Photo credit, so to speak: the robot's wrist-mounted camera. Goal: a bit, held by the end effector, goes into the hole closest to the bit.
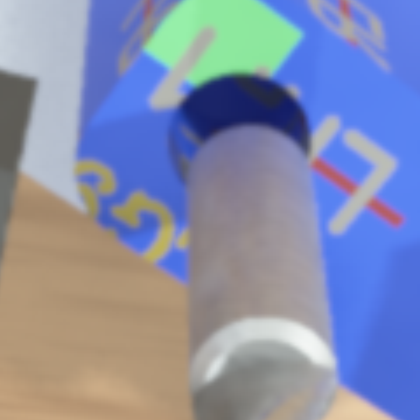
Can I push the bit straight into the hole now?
Yes. It's lined up and straight, so push it straight in.
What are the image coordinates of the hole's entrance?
[239, 142]
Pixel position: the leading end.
[249, 181]
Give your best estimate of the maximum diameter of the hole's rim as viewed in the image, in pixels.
145
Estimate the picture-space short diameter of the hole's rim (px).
137
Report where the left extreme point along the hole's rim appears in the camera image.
[167, 146]
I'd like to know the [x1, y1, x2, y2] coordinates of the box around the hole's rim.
[167, 71, 311, 209]
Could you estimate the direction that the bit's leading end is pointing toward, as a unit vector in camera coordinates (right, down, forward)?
[-0.05, -0.64, 0.76]
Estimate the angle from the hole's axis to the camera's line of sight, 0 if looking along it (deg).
24
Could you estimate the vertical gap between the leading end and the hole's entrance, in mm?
7.8
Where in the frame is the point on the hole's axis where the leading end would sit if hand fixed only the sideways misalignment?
[241, 178]
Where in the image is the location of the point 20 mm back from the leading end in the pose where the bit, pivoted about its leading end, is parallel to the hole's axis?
[256, 286]
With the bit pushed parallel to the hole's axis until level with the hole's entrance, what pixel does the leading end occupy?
[246, 144]
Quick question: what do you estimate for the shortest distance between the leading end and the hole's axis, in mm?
0.7
